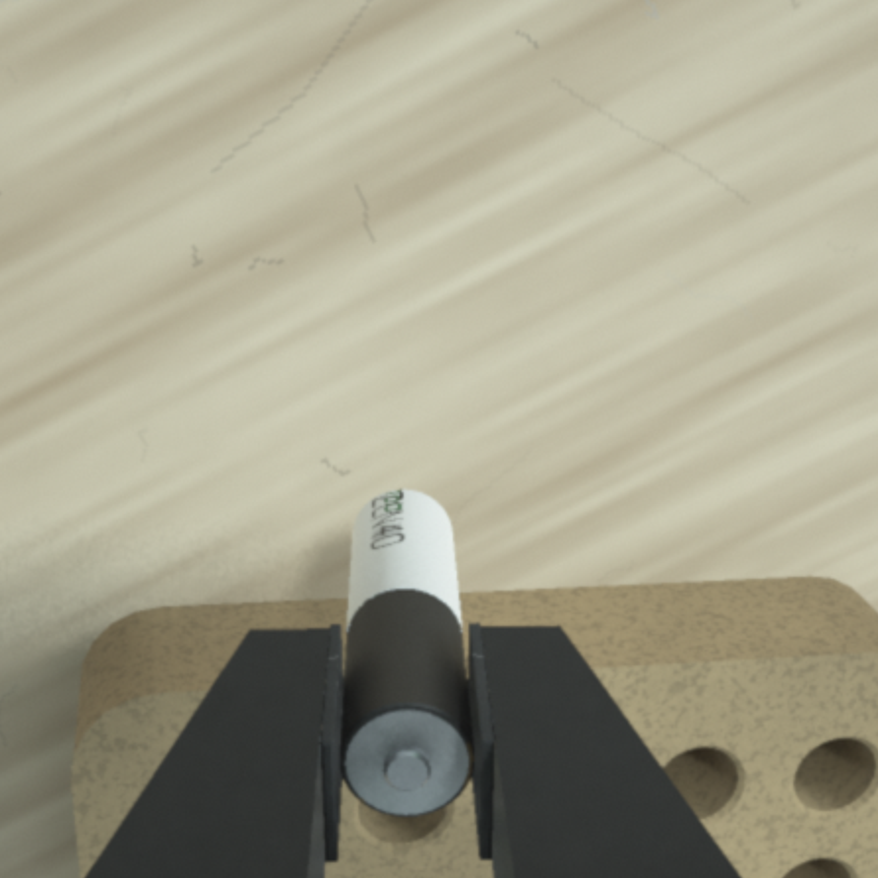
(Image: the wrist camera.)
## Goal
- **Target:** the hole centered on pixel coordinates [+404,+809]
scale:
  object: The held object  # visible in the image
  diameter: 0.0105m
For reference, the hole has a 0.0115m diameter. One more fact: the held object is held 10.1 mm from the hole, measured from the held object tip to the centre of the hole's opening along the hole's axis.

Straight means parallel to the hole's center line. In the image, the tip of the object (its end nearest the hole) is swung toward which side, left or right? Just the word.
right

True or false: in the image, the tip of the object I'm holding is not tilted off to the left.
True

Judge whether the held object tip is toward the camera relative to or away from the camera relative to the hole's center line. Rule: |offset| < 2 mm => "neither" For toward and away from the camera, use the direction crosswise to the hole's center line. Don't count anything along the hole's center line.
toward

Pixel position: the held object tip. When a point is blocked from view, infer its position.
[402, 534]

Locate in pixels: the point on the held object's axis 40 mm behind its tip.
[406, 736]

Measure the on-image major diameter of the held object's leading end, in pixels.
96 px

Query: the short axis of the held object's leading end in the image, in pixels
87 px

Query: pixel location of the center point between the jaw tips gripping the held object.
[405, 678]

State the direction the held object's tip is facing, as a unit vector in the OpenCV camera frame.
[-0.02, -0.45, 0.89]

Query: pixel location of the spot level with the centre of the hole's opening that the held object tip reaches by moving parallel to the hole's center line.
[388, 498]

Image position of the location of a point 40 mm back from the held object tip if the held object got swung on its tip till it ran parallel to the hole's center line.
[481, 732]
